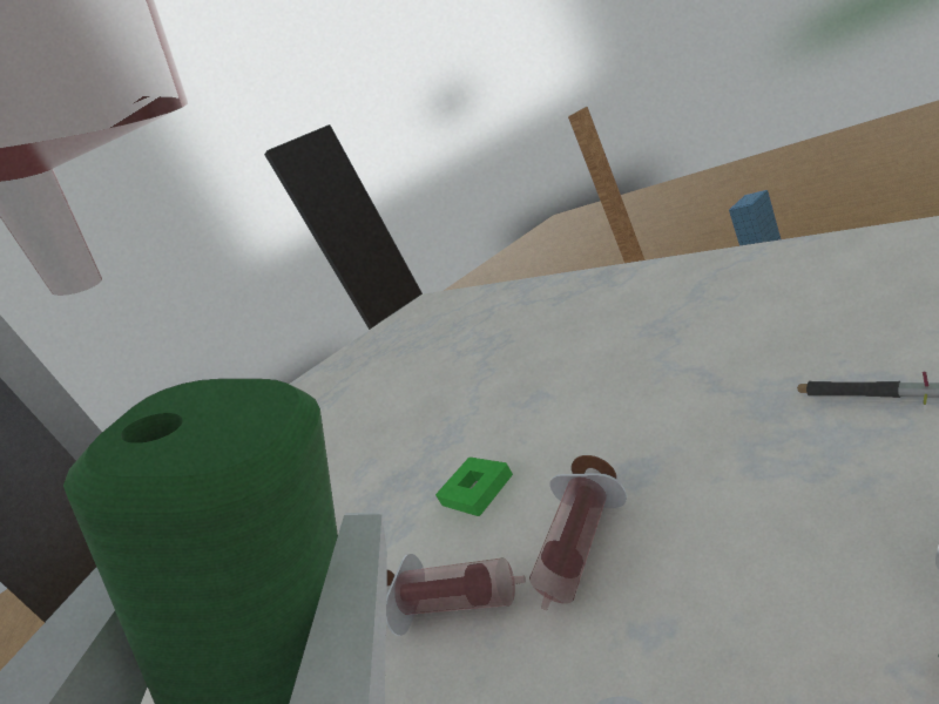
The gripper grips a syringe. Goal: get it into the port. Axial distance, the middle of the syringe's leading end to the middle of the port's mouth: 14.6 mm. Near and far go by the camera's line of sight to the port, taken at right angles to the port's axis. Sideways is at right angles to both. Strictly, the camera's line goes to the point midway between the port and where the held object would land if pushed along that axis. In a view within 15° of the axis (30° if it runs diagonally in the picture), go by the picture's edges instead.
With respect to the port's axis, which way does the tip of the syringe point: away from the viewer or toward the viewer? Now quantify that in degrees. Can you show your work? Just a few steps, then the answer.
If it were straight, the syringe would be seen about 77° from end-on
It's seen about 71° from end-on
Its rear end leans 77 - 71 = 6° toward the viewer, so its tip points away from the viewer
Answer: Away, 6°
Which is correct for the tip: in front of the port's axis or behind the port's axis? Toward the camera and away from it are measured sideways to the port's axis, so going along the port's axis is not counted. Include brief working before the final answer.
Tip at (77,284), port at (152,427)
Gap along the axis ≈ 14.6 mm
Pushed straight in, it lands at (131,446)
Its miss has a component of 12.1 px toward the viewer
Scale that way ≈ 5.24 px/mm
Offset = 12.1 / 5.24 = 2.3 mm
Answer: In front
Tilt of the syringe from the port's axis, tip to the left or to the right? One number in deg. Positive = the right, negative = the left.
9
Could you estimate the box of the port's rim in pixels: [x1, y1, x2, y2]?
[120, 413, 182, 443]
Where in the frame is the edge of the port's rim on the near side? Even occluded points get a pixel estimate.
(156,439)
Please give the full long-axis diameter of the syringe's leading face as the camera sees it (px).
53 px
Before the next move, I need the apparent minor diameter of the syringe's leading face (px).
15 px
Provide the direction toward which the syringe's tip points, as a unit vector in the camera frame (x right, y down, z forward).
[0.05, 0.82, 0.56]
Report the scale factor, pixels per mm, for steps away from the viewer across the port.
5.0
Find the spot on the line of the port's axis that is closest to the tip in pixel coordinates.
(105,274)
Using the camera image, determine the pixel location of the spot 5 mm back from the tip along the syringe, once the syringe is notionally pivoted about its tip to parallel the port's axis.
(54,216)
